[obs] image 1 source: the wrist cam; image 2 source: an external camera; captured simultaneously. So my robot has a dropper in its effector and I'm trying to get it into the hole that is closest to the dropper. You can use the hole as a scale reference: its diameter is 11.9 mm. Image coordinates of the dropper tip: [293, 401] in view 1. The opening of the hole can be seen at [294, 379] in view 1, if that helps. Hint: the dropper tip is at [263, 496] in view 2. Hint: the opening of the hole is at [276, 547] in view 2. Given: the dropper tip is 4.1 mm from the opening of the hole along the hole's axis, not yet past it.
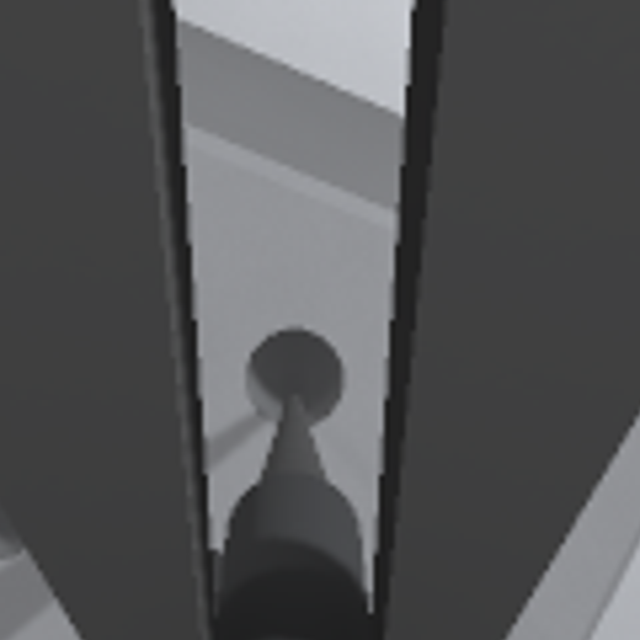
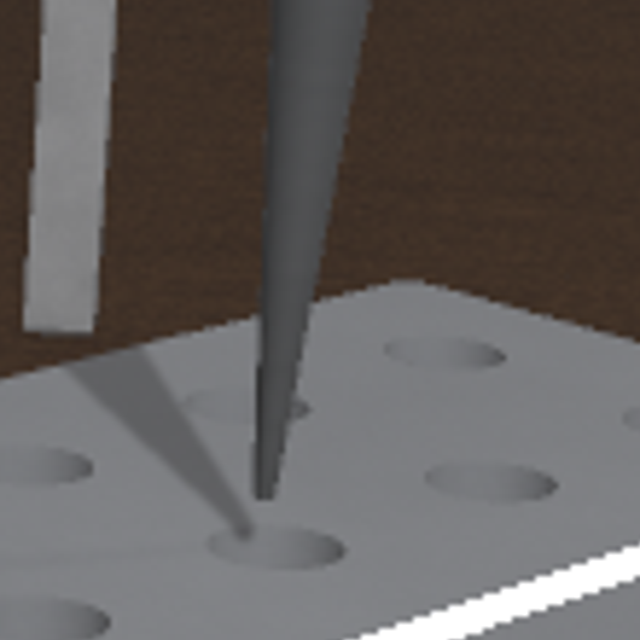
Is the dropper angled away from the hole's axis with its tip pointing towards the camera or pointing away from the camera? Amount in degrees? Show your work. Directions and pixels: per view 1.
If it were straight, the dropper would be seen about 16° from end-on
It's seen about 13° from end-on
Its back end leans 16 - 13 = 3° towards the camera, so its tip points away from the camera
So: 3° away
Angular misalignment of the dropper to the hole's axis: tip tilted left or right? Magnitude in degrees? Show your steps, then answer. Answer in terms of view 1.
Tip at [293, 401]
50 mm back along its center line: [293, 528]
If it were straight, that would be at [288, 551]
The difference has a component of 4.1 px right
At about 10.4 px/mm, that's 4.1 / 10.4 = 0.4 mm
Its back end leans asin(0.4 / 50) = 0° that way
So: 0°
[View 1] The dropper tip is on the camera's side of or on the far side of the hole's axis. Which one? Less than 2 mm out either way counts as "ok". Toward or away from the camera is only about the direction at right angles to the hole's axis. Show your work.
View 1: tip at [293, 401], hole at [294, 379]
View 2: tip at [263, 496], hole at [276, 547]
Let g be the gap along the axis, d the offset away from view 1's camera, and s the offset to the right in view 1
s ≈ -0.1 mm
In view 1 it looks 2.5 mm out along the axis: 0.26 g + 0.96 d = 2.5
In view 2 it looks 4.1 mm out along the axis: 0.95 g + 0.11 d - 0.29 s = 4.1
Solving: g = 4.1 mm, d = 1.5 mm
So: ok
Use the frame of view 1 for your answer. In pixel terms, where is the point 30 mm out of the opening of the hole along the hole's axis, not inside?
[292, 458]
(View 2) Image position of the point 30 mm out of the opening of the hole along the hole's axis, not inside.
[301, 198]
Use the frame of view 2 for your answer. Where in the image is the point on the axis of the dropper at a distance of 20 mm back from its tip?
[289, 267]
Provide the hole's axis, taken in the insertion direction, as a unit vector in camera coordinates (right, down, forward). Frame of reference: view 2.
[-0.08, 0.99, 0.12]
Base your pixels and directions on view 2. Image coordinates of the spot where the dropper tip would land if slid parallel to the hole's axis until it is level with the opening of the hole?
[260, 543]
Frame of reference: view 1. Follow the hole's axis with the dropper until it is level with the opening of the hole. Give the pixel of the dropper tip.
[293, 392]
